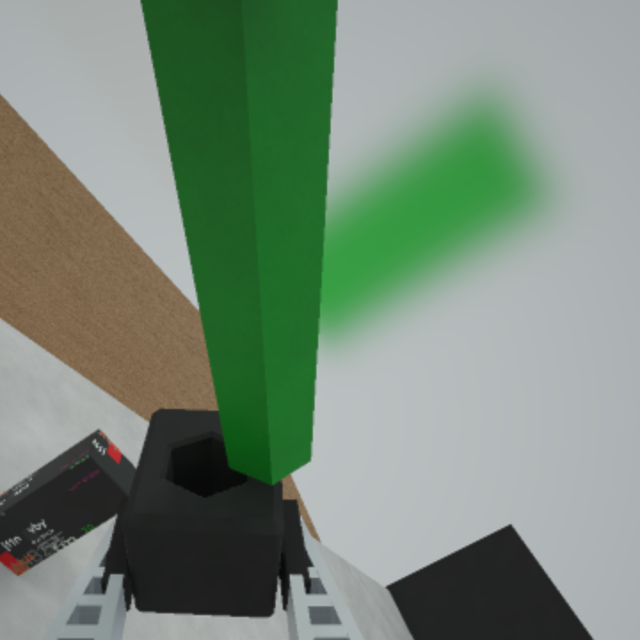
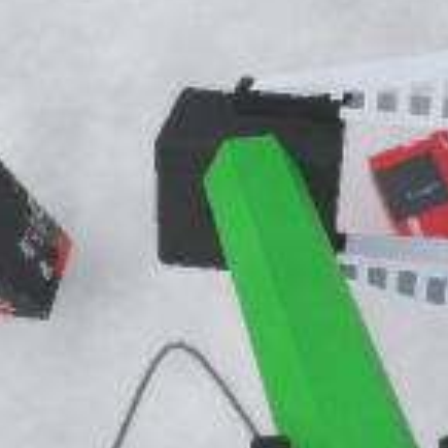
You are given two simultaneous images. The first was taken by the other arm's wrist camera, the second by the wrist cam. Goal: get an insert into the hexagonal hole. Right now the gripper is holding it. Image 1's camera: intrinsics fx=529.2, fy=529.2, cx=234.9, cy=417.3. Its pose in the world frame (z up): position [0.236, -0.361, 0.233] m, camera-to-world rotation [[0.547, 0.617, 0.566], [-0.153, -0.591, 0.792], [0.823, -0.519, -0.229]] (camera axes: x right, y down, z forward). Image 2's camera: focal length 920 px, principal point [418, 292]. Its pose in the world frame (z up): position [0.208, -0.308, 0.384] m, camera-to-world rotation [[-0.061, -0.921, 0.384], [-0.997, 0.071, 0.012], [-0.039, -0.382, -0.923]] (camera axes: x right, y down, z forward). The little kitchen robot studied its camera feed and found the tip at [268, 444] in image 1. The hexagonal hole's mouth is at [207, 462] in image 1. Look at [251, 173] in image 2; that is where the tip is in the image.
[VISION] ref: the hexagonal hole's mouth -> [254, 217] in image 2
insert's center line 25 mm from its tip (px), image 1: [263, 372]
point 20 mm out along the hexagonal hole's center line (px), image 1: [206, 390]
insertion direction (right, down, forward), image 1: [-0.02, 0.80, 0.60]
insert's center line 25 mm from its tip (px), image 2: [275, 240]
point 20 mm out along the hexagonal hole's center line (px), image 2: [242, 261]
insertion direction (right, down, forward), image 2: [-0.03, -0.54, 0.84]
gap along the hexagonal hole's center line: 6 mm
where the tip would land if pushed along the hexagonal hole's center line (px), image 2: [254, 162]
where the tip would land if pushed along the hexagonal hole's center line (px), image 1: [266, 463]
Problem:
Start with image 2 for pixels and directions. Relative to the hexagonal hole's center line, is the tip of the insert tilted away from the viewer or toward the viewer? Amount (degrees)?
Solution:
1.8° toward
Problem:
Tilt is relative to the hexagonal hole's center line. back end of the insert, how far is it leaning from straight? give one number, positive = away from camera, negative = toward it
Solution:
+1.8°
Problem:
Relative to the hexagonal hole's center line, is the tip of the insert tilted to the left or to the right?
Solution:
left
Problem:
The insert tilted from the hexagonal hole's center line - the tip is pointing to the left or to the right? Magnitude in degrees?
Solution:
18.8° left
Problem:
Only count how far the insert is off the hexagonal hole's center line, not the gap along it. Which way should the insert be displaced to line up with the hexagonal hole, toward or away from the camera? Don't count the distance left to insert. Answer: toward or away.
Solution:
away
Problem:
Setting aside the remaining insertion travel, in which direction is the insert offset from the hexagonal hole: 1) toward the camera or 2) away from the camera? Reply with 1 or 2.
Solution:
1
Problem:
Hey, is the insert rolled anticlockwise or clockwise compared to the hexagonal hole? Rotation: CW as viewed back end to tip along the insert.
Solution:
anticlockwise
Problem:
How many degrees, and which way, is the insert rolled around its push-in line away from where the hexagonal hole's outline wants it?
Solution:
4.2° counterclockwise.
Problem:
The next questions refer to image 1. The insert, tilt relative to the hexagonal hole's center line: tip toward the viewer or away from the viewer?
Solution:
away
